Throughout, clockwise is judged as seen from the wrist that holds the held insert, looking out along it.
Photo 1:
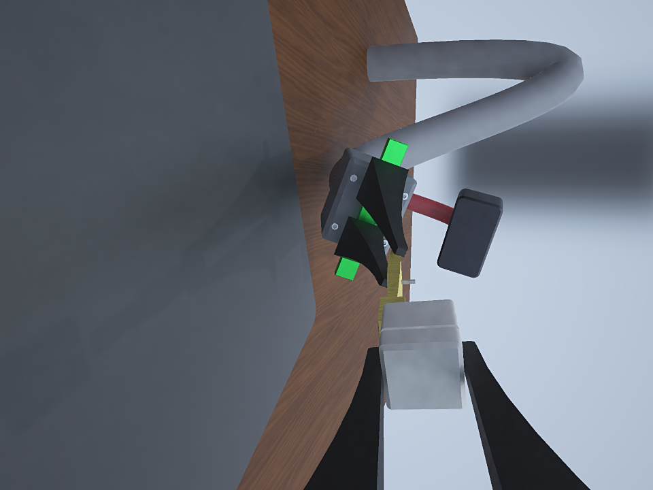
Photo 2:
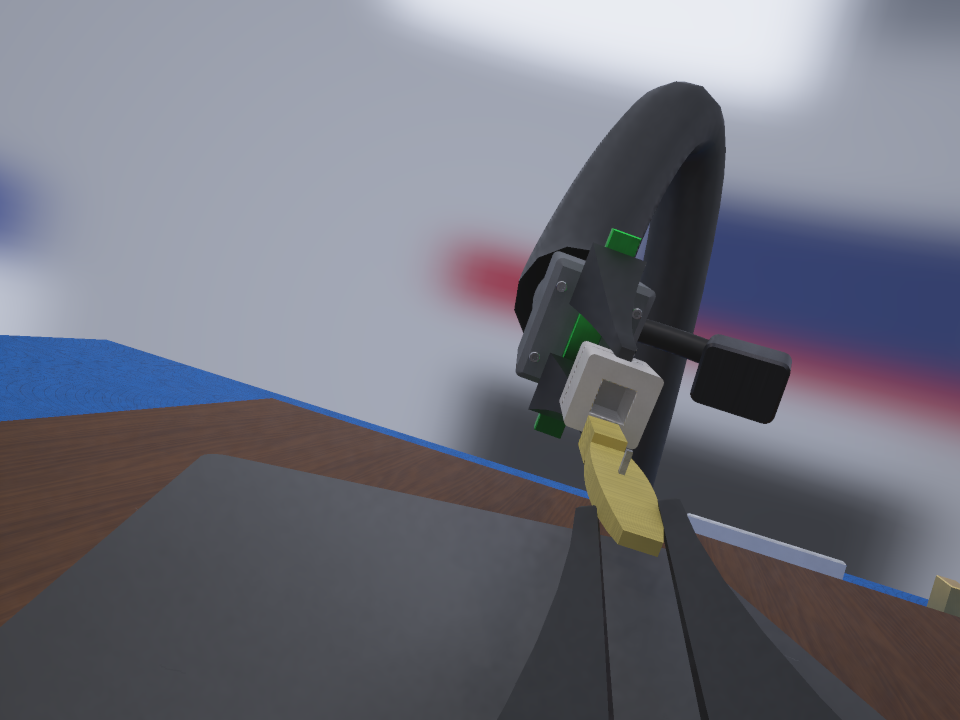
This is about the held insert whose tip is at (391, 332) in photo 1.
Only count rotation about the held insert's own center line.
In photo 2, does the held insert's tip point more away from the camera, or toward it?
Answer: Away

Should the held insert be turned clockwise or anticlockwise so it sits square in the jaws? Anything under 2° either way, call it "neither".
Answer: Anticlockwise
